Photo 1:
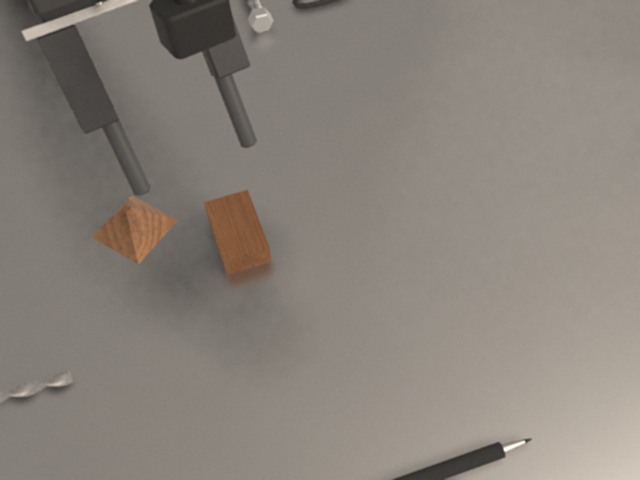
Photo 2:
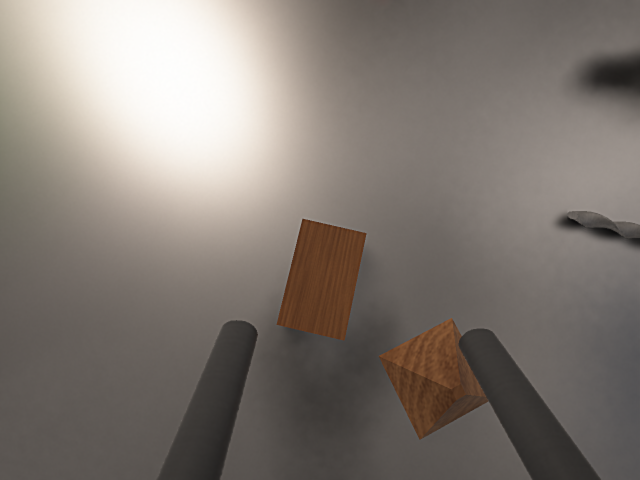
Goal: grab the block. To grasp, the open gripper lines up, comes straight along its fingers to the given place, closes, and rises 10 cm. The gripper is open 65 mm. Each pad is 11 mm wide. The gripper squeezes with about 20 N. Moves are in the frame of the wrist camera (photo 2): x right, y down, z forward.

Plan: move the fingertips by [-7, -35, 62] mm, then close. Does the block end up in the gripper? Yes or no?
Yes

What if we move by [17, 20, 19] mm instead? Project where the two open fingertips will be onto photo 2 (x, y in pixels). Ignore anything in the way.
[312, 368] and [479, 373]

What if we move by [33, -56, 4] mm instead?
[358, 160] and [548, 168]
